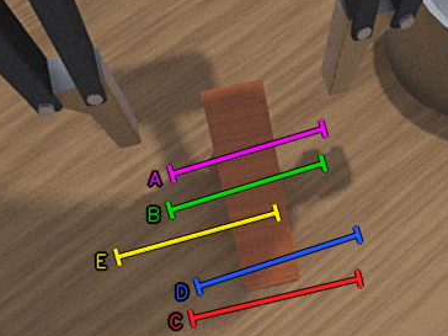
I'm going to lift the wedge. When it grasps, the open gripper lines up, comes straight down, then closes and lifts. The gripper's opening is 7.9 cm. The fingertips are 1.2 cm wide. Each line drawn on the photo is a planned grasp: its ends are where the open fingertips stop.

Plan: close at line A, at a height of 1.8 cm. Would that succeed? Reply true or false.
true
